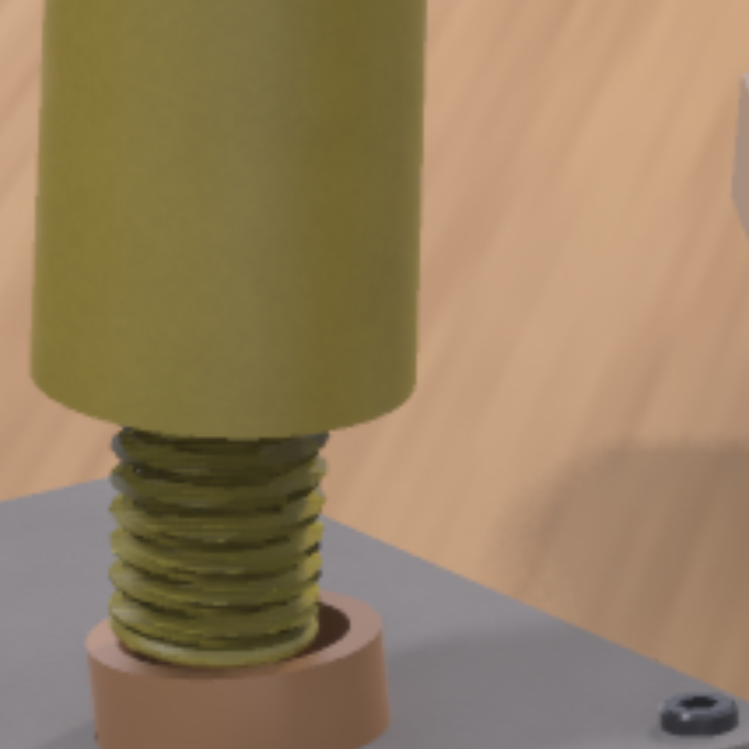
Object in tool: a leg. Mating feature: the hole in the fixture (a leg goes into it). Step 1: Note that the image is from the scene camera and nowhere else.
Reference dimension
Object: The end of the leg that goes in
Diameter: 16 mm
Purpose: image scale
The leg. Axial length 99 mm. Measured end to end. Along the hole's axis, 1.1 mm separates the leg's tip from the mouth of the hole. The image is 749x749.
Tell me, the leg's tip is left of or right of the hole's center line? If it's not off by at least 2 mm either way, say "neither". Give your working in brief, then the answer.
Tip at [212, 630], hole at [232, 631]
Gap along the axis ≈ 1.1 mm
Pushed straight in, it lands at [214, 645]
Its miss has a component of 20.0 px left
Scale that way ≈ 13.56 px/mm
Offset = 20.0 / 13.56 = 1.5 mm
Answer: neither

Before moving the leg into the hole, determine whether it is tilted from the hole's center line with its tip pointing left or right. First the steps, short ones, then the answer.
Tip at [212, 630]
30 mm back along its center line: [225, 249]
If it were straight, that would be at [175, 243]
The difference has a component of 49.5 px right
At about 13.9 px/mm, that's 49.5 / 13.9 = 3.6 mm
Its rear end leans asin(3.6 / 30) = 7° that way, so its tip points left
Answer: Left

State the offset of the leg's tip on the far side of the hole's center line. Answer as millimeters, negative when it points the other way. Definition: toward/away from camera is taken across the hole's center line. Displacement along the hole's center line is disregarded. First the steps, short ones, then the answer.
Tip at [212, 630], hole at [232, 631]
Gap along the axis ≈ 1.1 mm
Pushed straight in, it lands at [214, 645]
Its miss has a component of 11.7 px closer to the camera
Scale that way ≈ 4.2 px/mm
Offset = 11.7 / 4.2 = 2.8 mm
Answer: -2.8

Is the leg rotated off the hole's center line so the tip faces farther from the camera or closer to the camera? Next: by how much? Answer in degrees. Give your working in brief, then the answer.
If it were straight, the leg would be seen about 72° from end-on
It's seen about 68° from end-on
Its rear end leans 72 - 68 = 4° closer to the camera, so its tip points farther from the camera
Answer: 4 deg farther

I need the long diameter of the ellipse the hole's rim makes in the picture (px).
234

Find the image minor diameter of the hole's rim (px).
72

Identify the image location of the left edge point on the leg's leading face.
[114, 627]

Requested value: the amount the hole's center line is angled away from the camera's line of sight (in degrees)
72
